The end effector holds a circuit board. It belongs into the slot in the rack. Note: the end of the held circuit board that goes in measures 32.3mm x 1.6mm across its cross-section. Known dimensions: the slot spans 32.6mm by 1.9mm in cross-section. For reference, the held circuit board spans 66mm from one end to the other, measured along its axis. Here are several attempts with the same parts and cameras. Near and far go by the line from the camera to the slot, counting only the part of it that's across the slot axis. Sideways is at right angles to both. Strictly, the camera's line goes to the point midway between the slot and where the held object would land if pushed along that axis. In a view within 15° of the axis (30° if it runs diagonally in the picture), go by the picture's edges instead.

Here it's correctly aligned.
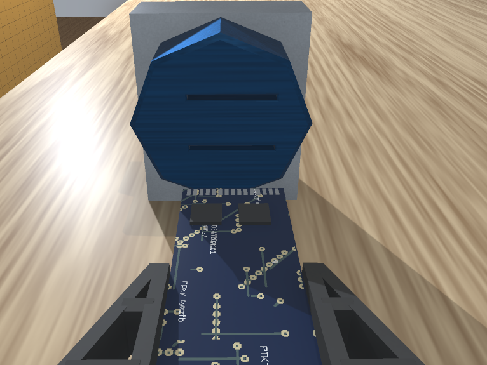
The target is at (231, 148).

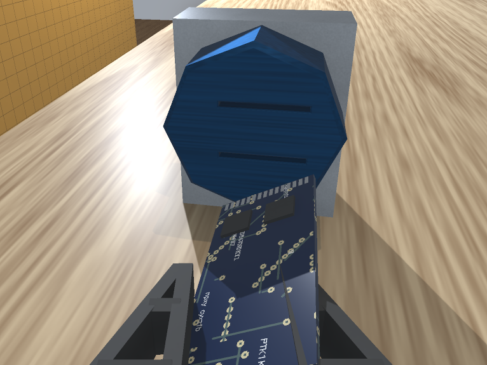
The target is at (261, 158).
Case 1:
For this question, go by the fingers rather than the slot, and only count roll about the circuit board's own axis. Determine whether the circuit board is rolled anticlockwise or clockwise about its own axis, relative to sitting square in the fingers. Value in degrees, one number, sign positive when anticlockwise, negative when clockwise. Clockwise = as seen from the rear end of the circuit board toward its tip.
27
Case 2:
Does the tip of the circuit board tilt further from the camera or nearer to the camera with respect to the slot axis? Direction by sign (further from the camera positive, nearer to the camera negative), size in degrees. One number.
0
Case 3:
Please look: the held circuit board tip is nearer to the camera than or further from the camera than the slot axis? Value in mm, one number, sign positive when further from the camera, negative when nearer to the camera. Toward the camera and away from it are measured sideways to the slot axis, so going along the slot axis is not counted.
-2
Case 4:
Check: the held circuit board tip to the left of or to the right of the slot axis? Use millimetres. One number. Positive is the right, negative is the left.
4
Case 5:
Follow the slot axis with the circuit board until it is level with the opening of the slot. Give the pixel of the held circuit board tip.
(273, 156)

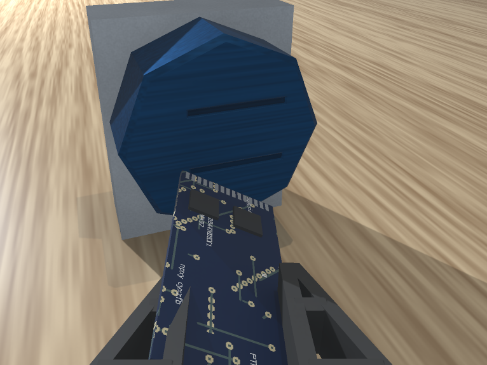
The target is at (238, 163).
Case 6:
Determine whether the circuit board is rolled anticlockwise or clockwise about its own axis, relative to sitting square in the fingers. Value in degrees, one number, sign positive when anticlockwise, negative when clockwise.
-26
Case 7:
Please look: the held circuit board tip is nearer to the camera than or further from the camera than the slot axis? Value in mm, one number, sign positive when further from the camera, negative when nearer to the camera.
1
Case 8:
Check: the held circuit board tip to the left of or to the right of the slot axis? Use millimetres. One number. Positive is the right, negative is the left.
-8
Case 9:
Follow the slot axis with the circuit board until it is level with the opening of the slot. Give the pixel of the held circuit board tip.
(220, 179)

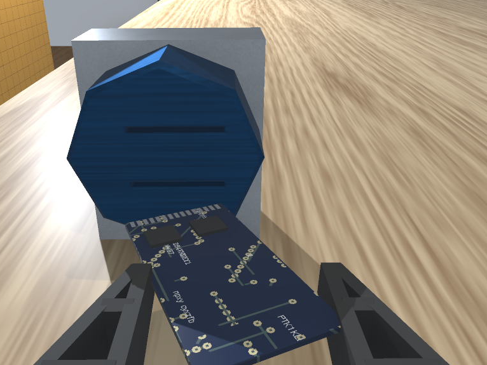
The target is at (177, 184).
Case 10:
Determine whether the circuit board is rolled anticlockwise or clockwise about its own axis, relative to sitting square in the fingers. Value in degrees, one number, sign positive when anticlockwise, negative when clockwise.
2
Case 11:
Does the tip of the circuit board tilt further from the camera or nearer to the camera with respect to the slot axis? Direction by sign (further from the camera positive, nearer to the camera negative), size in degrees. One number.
13
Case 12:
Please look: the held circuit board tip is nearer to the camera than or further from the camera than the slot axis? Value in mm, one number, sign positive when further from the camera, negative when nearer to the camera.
3
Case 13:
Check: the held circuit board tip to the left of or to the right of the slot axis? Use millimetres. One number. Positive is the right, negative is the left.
1
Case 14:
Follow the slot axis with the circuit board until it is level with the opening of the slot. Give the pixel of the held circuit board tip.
(179, 192)

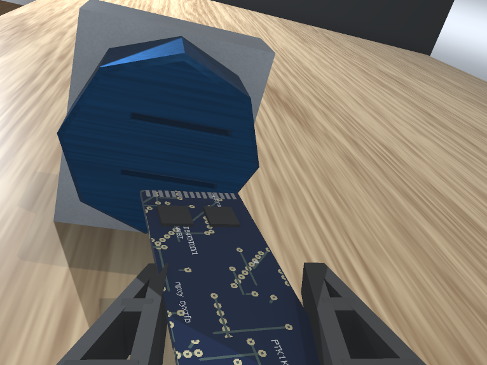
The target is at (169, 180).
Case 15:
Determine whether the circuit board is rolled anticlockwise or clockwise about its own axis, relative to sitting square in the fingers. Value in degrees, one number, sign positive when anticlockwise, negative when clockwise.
-13
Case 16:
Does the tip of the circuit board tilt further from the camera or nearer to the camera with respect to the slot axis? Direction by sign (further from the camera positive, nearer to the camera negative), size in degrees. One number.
-2
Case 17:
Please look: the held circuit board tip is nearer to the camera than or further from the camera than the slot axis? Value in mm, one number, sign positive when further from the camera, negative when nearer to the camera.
-1
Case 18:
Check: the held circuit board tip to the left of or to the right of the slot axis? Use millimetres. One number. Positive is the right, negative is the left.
7
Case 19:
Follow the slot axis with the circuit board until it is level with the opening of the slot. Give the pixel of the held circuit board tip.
(188, 176)

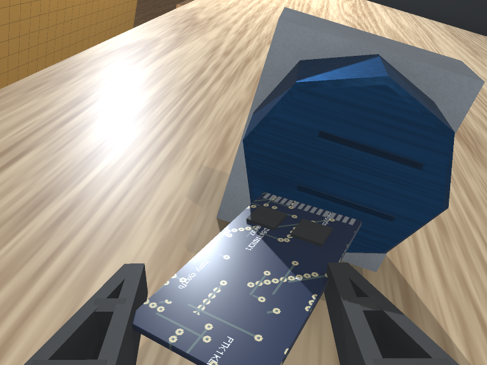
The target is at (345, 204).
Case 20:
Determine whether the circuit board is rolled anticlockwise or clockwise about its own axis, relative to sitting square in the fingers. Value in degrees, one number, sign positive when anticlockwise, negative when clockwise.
-2
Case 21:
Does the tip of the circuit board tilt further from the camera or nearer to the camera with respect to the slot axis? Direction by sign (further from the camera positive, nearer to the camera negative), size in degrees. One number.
6
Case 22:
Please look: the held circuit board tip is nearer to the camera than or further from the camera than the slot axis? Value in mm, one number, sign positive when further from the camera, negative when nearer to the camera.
-3
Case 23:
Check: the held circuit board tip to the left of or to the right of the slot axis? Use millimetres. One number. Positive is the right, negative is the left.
-11
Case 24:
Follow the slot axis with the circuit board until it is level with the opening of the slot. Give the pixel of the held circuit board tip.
(310, 194)

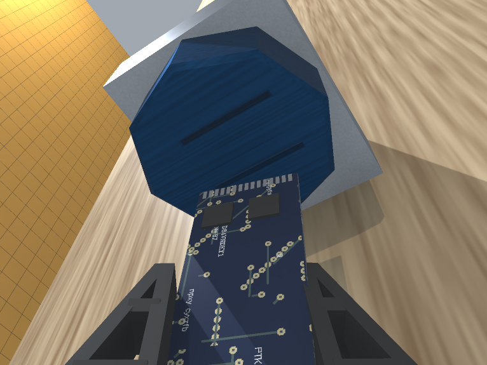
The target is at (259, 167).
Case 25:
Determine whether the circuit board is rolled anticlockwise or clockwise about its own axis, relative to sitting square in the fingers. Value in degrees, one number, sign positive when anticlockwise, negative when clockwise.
18
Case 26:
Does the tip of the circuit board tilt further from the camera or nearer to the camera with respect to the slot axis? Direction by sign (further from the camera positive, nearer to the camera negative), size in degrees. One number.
-1
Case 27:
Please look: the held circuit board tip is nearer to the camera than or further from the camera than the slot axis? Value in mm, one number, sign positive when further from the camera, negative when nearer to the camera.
3
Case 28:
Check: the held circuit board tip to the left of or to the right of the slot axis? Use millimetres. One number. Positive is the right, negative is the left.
-4
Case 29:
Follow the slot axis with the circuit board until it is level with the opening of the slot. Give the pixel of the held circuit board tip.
(248, 174)

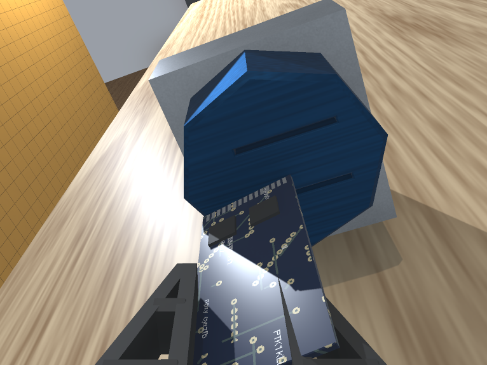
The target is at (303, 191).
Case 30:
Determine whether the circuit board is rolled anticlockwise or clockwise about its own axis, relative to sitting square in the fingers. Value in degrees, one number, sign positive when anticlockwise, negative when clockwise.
30
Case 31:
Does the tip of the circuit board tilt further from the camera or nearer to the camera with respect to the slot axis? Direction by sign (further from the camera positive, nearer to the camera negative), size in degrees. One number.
3
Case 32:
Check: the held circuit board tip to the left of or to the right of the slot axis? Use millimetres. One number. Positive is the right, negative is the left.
-18
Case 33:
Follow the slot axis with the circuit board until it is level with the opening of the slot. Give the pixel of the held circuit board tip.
(246, 196)
